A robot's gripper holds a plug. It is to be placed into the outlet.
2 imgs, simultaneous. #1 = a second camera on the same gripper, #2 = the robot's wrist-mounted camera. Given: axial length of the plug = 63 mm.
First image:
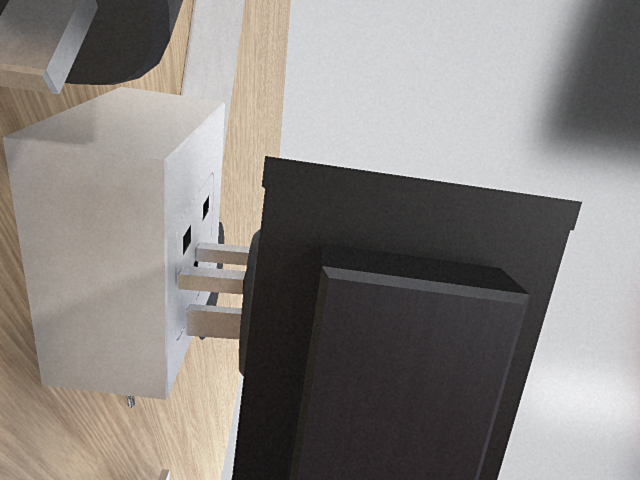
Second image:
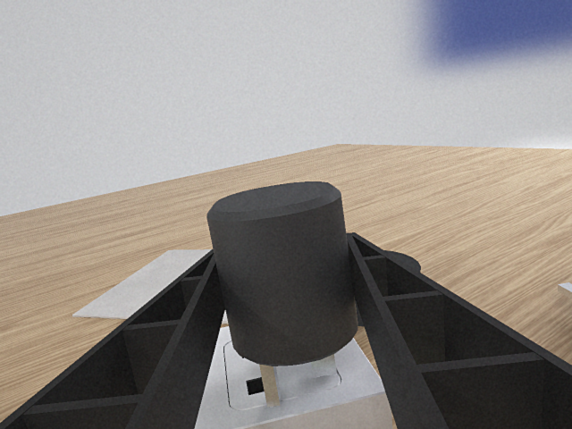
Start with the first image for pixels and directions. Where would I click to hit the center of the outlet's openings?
(196, 251)
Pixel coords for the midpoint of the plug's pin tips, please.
(187, 295)
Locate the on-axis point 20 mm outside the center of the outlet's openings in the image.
(262, 260)
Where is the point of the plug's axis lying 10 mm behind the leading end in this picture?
(223, 298)
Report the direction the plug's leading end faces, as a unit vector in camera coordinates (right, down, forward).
[-0.99, -0.09, -0.07]
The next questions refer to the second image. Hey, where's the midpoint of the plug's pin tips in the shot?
(303, 376)
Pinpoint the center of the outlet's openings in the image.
(277, 361)
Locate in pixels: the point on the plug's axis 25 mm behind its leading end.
(291, 309)
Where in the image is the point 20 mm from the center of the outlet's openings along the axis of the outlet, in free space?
(269, 312)
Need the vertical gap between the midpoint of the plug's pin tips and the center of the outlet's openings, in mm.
1.0
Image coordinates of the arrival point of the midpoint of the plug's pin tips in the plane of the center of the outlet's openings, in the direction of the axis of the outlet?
(303, 379)
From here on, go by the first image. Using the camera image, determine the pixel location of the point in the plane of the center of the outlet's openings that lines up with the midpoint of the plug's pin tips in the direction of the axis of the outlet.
(183, 294)
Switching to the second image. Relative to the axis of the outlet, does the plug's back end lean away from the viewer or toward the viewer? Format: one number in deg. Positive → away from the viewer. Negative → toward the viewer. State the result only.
2
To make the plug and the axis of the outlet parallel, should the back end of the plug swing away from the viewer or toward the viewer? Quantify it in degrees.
2 degrees toward
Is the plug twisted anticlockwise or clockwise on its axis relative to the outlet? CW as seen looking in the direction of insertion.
clockwise
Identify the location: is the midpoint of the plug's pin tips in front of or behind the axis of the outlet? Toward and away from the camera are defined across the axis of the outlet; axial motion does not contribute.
in front
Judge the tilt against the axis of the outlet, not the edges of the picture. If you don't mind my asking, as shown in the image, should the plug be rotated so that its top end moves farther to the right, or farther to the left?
Its top end should move 2° farther to the right.
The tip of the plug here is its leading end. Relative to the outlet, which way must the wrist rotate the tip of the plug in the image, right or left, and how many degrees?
Left, 2 degrees
